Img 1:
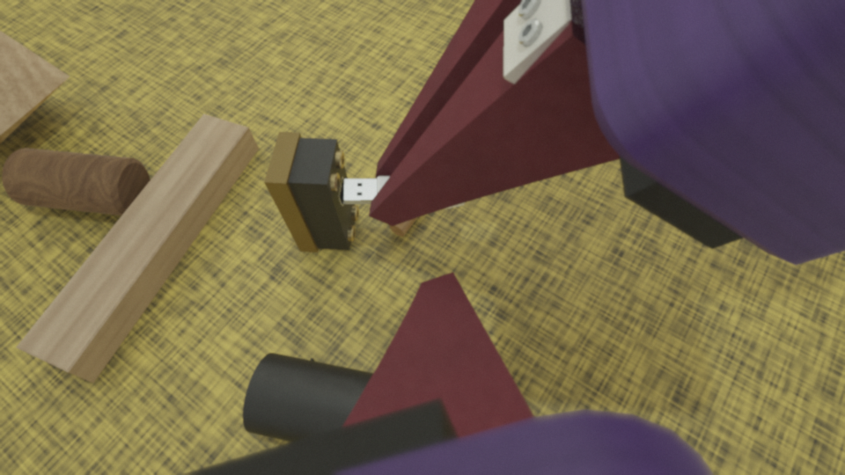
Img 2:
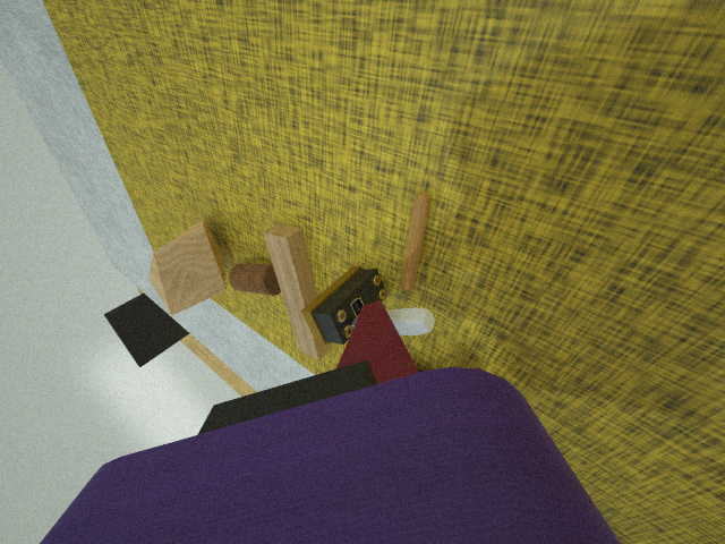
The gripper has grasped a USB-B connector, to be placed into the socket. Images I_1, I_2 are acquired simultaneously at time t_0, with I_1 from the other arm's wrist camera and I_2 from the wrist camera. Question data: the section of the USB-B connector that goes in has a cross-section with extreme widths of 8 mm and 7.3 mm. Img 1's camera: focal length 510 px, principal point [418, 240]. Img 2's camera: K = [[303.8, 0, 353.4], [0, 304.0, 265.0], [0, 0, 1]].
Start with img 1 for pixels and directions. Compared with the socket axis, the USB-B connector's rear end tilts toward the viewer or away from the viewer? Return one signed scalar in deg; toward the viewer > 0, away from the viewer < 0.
-8

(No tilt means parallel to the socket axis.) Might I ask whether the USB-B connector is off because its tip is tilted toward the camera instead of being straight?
Yes

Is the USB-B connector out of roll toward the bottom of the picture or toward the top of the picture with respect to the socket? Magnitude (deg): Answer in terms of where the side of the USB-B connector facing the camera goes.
Down, 14°

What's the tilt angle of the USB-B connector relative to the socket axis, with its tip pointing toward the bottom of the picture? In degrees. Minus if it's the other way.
3

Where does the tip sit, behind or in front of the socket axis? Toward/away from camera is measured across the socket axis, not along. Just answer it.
In front

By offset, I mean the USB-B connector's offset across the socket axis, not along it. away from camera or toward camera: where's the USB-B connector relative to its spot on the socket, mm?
toward camera, 10.3 mm
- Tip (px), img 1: [344, 192]
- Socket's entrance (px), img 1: [342, 192]
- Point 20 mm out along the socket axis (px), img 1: [394, 195]
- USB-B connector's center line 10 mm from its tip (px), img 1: [372, 192]
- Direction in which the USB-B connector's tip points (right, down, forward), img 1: [-1.00, 0.01, -0.04]
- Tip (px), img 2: [357, 324]
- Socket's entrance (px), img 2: [358, 306]
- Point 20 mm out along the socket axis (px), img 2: [386, 308]
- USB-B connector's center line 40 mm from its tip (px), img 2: [422, 321]
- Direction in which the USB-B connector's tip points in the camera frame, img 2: [-0.74, 0.17, 0.65]
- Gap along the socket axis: 3.2 mm
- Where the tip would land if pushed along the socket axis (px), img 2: [353, 324]
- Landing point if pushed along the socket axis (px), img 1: [335, 192]
